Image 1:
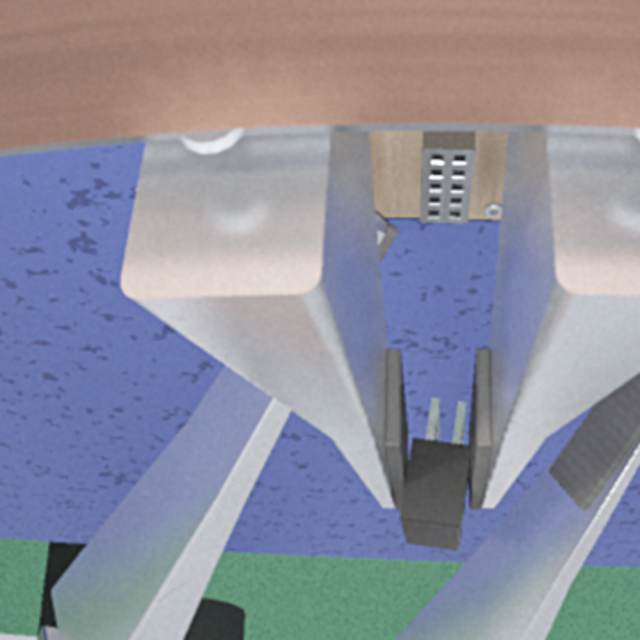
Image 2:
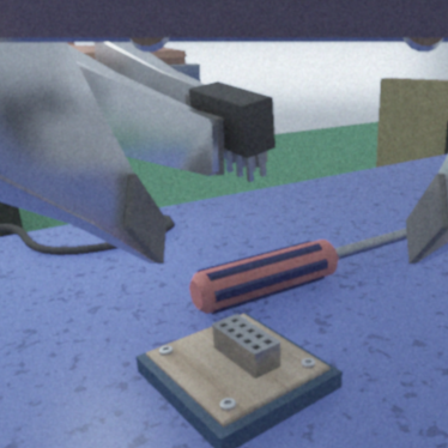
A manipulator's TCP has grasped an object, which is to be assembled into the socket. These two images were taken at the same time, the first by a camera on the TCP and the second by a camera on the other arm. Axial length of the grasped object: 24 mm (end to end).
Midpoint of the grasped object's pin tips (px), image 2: (236,168)
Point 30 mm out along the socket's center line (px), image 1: (447,293)
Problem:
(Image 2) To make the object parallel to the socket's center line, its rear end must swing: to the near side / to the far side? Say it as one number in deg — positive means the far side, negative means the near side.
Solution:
11.5
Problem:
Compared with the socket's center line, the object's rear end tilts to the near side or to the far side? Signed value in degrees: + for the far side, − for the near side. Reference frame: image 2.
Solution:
-11.5
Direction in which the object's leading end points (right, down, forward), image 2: [0.04, 0.84, 0.53]
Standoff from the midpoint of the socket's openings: 60 mm
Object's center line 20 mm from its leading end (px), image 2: (230,107)
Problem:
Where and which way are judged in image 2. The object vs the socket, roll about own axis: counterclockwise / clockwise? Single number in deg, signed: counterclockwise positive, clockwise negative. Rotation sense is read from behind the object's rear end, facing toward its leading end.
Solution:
2.4
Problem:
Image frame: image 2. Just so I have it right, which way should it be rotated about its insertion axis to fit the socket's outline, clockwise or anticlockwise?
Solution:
Clockwise
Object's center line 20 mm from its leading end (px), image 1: (434,513)
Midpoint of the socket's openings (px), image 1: (446,187)
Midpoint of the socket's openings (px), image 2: (245,332)
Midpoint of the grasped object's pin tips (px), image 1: (449,417)
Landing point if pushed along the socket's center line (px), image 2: (245,332)
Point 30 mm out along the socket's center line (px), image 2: (241,255)
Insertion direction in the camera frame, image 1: [0.00, -0.92, 0.38]
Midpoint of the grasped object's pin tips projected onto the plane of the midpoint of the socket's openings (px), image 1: (446,188)
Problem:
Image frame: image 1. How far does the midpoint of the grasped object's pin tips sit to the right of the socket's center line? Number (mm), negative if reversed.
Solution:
0
